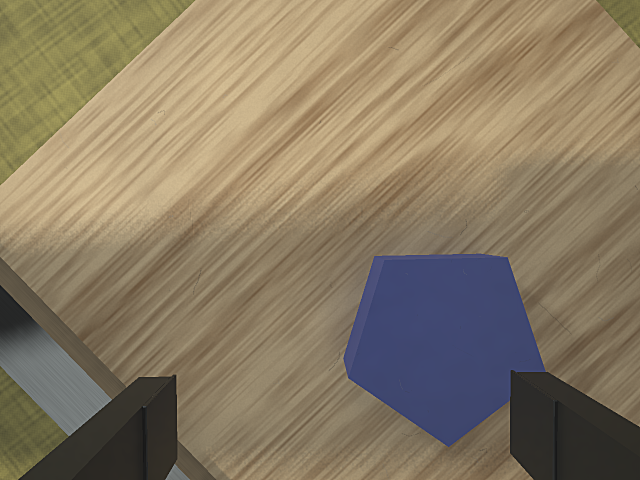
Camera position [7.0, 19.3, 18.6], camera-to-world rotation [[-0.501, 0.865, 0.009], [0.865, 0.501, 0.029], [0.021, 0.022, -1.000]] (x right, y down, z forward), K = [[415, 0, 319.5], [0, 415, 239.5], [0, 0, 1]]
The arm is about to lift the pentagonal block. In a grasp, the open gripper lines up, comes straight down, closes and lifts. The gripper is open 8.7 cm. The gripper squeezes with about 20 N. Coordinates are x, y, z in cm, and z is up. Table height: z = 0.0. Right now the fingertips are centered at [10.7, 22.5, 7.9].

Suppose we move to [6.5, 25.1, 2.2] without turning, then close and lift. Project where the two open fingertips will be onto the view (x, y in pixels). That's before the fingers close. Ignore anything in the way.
[333, 292] and [549, 291]

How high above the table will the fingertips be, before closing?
2.2 cm

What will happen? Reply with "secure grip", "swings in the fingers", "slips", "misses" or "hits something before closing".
secure grip

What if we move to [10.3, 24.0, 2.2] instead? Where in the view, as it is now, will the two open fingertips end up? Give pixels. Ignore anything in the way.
[261, 361] and [478, 359]

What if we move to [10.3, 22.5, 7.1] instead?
[193, 390] and [504, 386]

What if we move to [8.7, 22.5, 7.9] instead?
[216, 349] and [548, 345]

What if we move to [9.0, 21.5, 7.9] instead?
[176, 340] and [509, 336]

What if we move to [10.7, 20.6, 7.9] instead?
[113, 380] and [448, 376]

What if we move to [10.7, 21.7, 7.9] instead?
[151, 402] and [484, 397]
